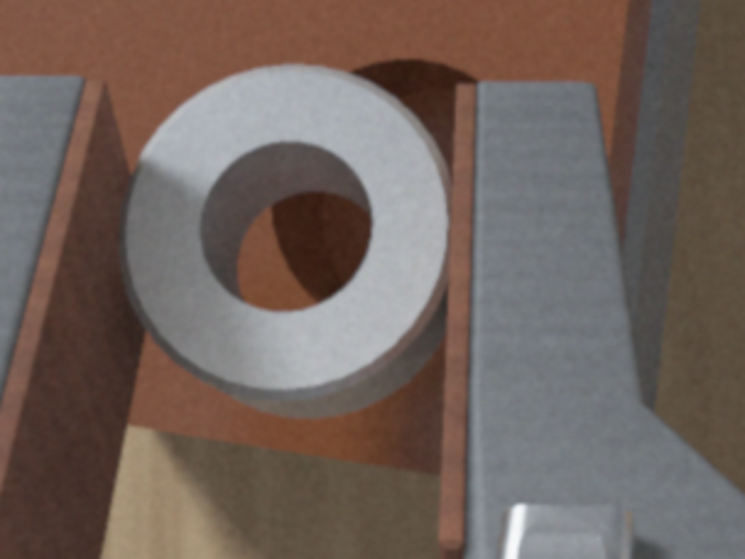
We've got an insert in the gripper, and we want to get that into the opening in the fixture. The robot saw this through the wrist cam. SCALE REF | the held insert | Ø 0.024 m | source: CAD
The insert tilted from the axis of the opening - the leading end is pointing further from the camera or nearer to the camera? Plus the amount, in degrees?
8.3° further
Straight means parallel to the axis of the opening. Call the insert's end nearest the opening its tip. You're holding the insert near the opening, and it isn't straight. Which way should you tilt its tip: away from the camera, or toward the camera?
toward
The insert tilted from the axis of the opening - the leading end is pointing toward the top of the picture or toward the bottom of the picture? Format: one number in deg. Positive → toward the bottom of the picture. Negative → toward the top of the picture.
9.2
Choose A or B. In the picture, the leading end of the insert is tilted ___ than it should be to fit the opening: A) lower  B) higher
A
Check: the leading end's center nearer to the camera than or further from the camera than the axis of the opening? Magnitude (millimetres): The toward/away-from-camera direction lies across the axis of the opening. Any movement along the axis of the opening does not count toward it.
1.6 mm further
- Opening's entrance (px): (401, 193)
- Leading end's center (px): (313, 265)
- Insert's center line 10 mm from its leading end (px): (298, 242)
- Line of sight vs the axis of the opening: 15.4°
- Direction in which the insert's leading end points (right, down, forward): [0.01, 0.31, 0.95]
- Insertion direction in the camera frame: [0.20, 0.20, 0.96]
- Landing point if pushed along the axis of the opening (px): (357, 274)
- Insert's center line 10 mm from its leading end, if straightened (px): (273, 257)
